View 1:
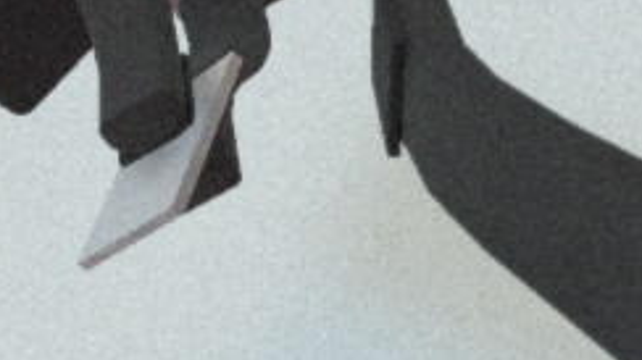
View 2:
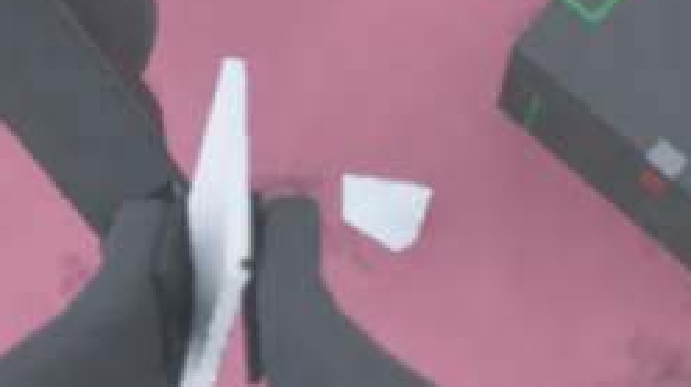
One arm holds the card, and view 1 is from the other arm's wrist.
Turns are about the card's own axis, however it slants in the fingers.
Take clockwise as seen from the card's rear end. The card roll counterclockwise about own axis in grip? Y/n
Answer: no
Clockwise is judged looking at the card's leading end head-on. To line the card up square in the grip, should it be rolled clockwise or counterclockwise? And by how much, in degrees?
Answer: clockwise, 17°
